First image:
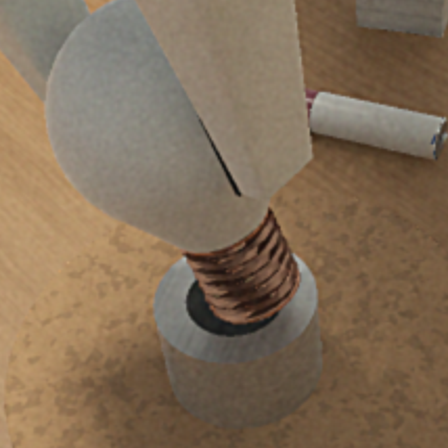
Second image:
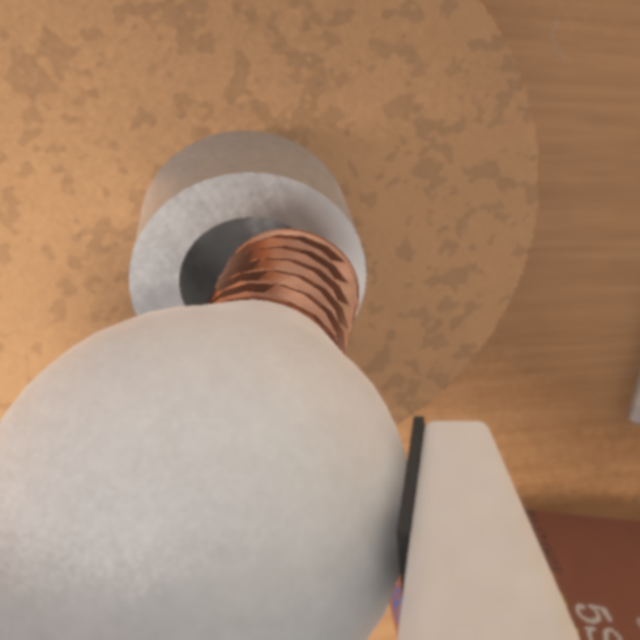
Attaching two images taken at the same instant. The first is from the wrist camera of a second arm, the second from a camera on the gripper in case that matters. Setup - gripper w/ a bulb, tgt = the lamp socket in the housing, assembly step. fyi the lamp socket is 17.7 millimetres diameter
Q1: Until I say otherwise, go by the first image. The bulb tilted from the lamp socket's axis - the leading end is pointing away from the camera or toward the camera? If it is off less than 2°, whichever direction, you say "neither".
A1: toward
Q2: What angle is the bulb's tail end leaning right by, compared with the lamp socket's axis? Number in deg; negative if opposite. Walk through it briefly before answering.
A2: Leading end at (257, 291)
50 mm back along its center line: (135, 47)
If it were straight, that would be at (225, 54)
The difference has a component of 89.2 px left
At about 7.02 px/mm, that's 89.2 / 7.02 = 12.7 mm
Its tail end leans asin(12.7 / 50) = 15° that way, so its leading end points right
Final answer: -15
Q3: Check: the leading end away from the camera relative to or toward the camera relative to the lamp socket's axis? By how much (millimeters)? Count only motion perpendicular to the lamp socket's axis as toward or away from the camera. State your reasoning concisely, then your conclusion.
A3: The first image: leading end at (257, 291), lamp socket at (235, 298)
The second image: leading end at (294, 284), lamp socket at (251, 281)
Let g be the gap along the axis, d the offset away from the first image's camera, and s the offset to the right in the first image
s ≈ 4.0 mm
In the first image it looks 0.6 mm out along the axis: 0.67 g + 0.75 d - 0.01 s = 0.6
In the second image it looks 0.9 mm out along the axis: 0.41 g - 0.54 d - 0.73 s = 0.9
Solving: g = 4.8 mm, d = -3.4 mm
Final answer: toward, 3.4 mm
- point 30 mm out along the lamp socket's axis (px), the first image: (215, 173)
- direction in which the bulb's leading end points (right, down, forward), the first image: [0.34, 0.73, 0.60]
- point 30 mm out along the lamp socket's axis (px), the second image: (261, 406)
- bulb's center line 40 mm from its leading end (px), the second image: (198, 526)
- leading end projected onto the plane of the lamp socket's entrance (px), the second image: (291, 269)
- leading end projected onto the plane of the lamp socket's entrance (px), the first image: (259, 308)
